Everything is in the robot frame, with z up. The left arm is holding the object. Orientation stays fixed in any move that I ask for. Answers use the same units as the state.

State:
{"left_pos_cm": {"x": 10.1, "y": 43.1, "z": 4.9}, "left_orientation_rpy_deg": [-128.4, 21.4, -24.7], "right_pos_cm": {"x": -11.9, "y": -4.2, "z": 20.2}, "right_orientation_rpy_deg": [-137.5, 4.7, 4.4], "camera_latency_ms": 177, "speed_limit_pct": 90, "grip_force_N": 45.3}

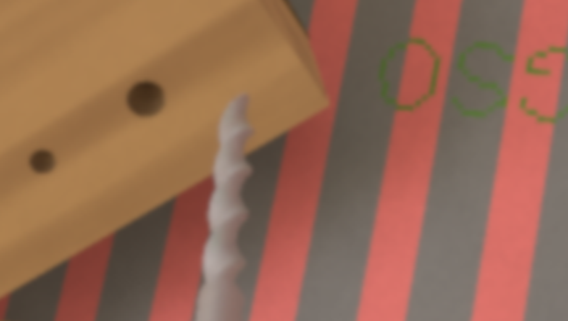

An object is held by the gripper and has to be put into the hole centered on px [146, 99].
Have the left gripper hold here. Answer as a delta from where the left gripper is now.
{"x": 0.0, "y": 0.0, "z": 0.0}
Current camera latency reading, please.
177 ms
